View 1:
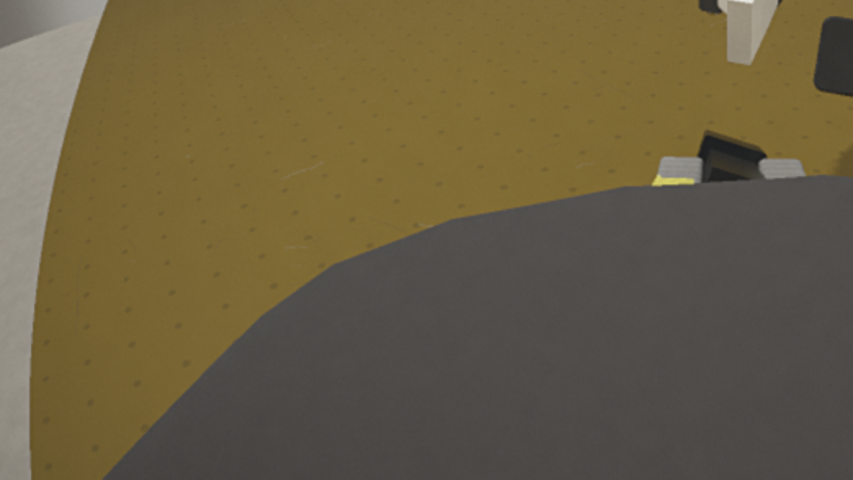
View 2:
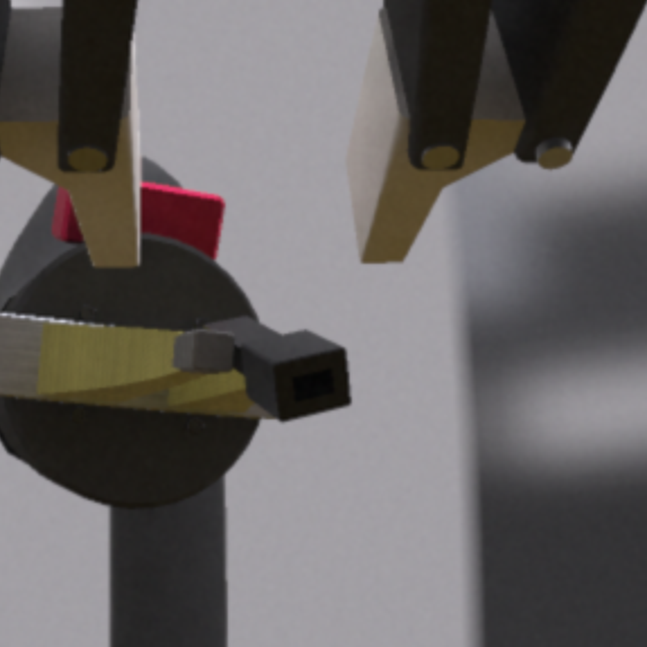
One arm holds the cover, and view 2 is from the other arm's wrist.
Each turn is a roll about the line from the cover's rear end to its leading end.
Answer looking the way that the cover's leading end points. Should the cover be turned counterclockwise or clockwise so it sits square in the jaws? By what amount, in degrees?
Counterclockwise, 17°
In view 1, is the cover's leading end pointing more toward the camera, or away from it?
Away
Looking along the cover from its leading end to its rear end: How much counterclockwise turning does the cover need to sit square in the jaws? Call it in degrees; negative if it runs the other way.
-17
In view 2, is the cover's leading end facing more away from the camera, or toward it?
Toward
